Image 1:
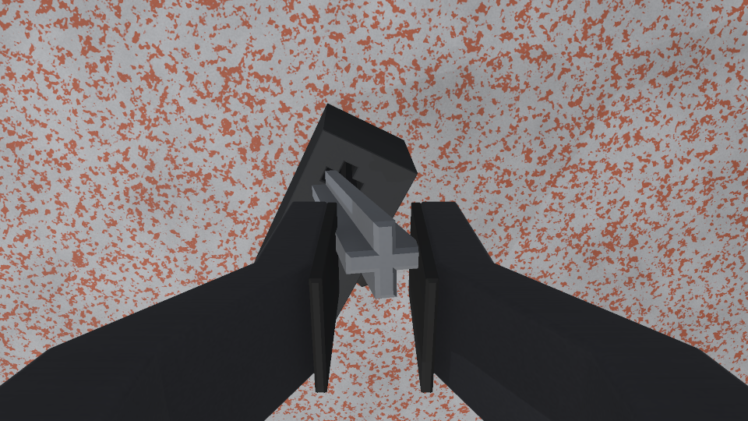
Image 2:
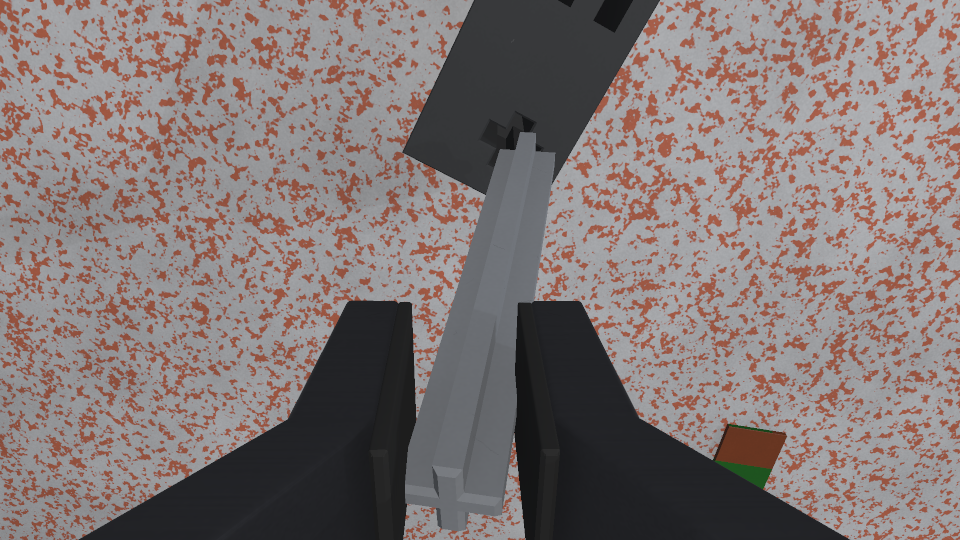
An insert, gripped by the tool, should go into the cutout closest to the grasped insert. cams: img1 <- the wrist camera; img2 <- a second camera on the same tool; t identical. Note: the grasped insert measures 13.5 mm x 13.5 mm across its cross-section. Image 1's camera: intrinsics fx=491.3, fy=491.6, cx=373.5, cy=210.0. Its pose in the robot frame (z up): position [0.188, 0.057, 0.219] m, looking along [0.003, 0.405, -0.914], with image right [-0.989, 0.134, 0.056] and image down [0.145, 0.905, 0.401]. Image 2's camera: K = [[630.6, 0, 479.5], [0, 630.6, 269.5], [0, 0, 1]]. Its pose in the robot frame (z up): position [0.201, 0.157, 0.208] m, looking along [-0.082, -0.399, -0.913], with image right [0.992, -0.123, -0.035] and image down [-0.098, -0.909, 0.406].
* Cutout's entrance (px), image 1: [342, 182]
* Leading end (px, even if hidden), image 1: [331, 189]
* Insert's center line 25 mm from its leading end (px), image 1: [338, 199]
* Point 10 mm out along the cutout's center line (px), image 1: [342, 191]
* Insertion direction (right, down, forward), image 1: [-0.06, -0.40, 0.91]
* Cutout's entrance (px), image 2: [510, 144]
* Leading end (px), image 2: [527, 156]
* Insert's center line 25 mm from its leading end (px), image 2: [515, 210]
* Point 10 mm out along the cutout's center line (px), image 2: [511, 153]
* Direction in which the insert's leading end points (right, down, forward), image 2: [0.16, -0.60, 0.78]
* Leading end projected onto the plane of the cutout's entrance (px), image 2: [526, 147]
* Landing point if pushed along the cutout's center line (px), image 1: [331, 180]

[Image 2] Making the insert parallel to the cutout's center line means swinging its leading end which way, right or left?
Left

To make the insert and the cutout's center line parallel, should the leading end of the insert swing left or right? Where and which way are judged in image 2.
Left

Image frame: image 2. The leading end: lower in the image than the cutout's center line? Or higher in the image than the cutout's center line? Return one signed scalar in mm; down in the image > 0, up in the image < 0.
1

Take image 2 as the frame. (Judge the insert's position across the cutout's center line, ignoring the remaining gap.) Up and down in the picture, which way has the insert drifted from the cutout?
Down

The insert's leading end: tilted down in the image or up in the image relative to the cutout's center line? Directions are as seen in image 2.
Up

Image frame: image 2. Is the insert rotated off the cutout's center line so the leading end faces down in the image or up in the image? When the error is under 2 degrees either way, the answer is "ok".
Up

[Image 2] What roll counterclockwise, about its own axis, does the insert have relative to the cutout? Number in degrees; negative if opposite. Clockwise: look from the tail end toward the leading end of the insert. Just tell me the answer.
26.6

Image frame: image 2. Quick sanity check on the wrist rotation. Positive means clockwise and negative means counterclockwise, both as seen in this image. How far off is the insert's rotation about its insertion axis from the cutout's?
-26.6°

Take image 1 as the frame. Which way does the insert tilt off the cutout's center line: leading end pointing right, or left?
Left

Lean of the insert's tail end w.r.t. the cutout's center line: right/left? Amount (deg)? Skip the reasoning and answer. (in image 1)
6.4 degrees right
